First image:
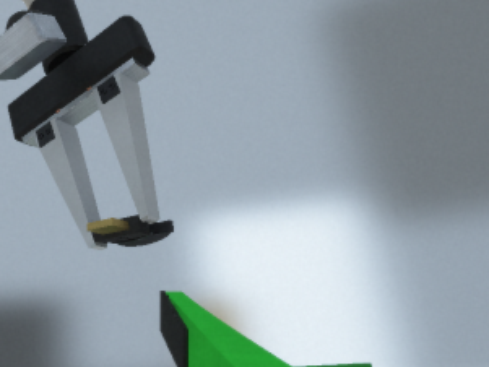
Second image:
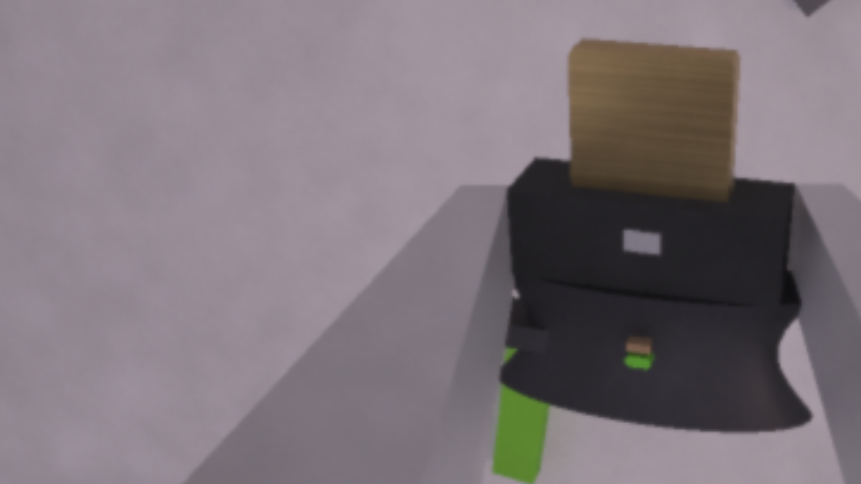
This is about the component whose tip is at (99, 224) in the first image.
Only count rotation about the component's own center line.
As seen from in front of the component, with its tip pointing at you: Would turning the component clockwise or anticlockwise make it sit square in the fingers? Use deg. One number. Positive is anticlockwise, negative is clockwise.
+15

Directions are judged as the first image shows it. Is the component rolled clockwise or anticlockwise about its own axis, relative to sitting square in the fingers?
Clockwise

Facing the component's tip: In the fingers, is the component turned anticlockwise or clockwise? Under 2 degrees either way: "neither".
Clockwise

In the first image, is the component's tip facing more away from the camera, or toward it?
Toward
